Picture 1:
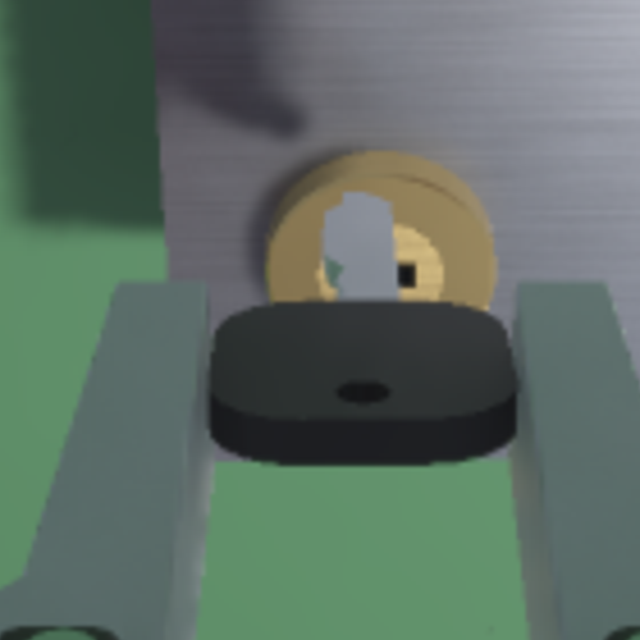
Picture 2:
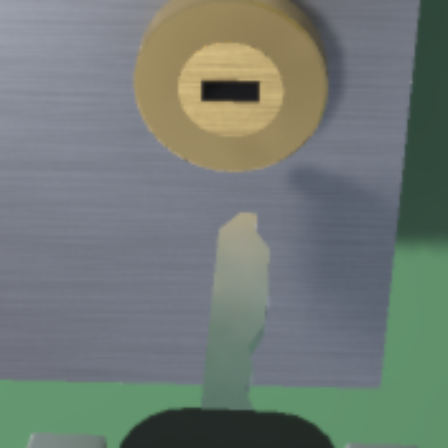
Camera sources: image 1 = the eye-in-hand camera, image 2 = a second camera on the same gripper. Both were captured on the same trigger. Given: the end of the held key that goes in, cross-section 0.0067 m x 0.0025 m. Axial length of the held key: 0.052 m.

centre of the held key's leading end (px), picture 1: (354, 205)
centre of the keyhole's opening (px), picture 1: (380, 276)
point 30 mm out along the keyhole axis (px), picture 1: (383, 459)
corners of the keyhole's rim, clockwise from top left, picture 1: (345, 264), (415, 263), (415, 288), (346, 288)
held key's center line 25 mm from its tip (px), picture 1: (358, 301)
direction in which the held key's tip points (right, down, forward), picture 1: [-0.02, -0.21, 0.98]
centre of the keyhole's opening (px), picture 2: (230, 90)
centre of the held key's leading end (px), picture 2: (248, 220)
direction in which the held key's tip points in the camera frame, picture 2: [0.03, -0.76, 0.65]
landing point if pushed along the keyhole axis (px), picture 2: (250, 183)
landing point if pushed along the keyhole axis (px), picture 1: (354, 162)

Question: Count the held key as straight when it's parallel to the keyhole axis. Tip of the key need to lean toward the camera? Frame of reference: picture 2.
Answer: No

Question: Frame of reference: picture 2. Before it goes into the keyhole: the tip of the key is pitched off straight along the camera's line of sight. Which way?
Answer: Toward the lens

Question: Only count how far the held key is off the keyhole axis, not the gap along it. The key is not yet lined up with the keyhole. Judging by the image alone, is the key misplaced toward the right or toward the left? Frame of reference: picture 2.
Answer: Toward the right

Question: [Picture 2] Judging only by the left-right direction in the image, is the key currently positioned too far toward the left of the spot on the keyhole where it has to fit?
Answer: No

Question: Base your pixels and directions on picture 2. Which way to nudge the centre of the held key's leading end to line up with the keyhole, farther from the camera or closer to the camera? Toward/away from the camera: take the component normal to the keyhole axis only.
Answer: closer

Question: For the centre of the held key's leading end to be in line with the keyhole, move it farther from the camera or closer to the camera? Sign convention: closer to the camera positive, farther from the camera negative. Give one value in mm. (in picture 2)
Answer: +13

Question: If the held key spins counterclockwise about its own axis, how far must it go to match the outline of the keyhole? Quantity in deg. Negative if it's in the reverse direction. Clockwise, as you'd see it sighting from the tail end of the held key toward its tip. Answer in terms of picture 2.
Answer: +1

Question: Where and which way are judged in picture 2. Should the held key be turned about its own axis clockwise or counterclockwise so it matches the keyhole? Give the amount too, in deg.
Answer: 1° counterclockwise

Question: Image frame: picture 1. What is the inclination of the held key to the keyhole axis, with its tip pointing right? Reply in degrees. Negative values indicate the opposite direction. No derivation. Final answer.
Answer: -1
